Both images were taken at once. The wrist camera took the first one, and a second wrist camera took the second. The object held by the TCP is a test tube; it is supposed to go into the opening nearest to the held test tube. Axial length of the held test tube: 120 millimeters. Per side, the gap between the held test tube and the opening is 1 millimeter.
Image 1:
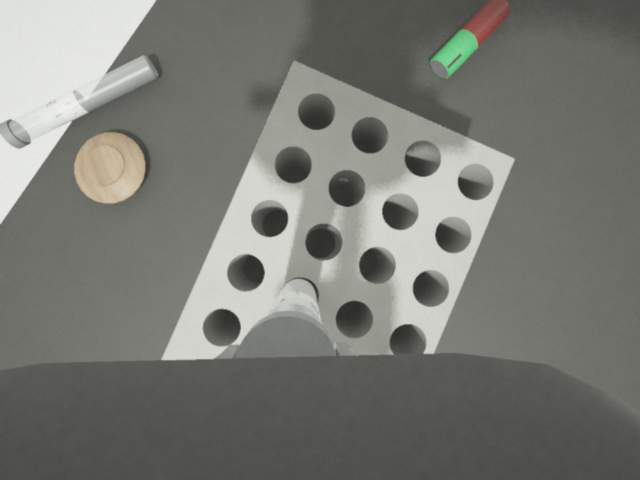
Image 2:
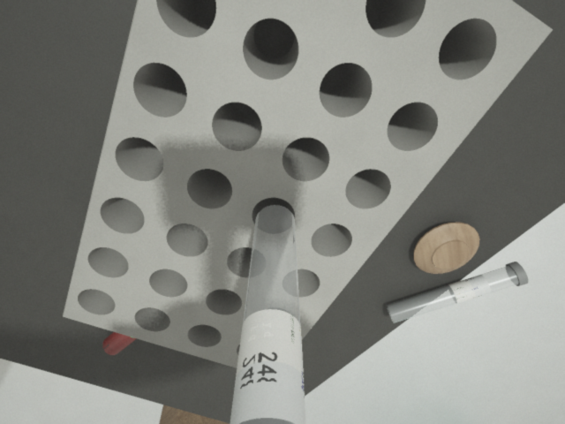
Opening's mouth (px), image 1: x=300, y=296
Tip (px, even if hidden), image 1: x=298, y=295
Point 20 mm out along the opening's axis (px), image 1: x=299, y=301
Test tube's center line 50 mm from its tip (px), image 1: x=295, y=311
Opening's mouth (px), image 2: x=273, y=216
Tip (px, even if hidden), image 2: x=275, y=220
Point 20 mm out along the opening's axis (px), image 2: x=272, y=242
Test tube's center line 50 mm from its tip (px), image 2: x=272, y=305
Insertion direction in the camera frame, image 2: [0.00, -0.52, 0.85]
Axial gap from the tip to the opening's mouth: 2.9 mm
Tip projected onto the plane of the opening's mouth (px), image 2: x=275, y=217
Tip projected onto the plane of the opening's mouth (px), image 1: x=298, y=295
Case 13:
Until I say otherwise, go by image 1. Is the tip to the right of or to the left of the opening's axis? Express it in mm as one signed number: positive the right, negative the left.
-0.9
